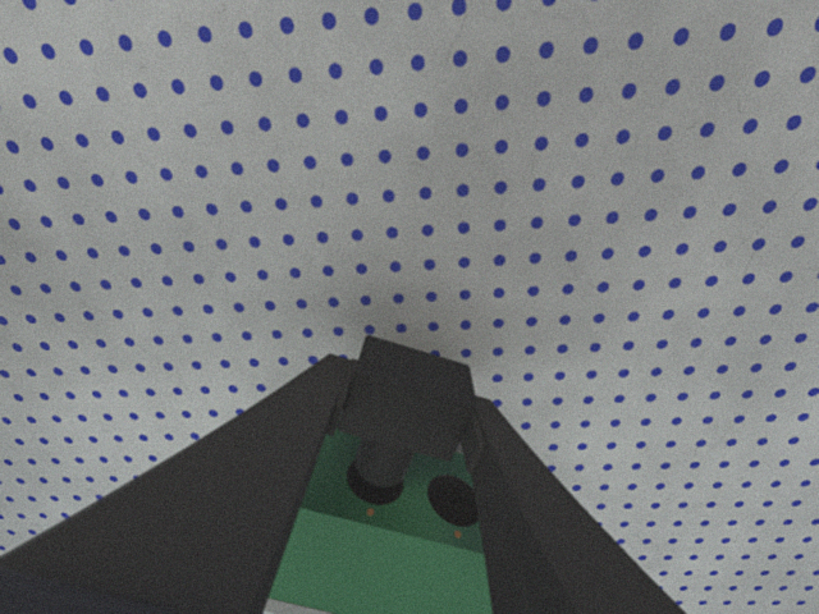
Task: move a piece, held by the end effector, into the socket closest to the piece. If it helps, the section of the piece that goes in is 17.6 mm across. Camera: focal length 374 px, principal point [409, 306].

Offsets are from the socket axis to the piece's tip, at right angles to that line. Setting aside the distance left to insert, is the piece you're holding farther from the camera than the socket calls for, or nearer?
Farther

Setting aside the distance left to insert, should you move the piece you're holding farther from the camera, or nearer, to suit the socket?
Nearer

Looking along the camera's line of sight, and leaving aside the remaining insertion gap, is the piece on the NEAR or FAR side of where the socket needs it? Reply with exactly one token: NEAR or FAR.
FAR
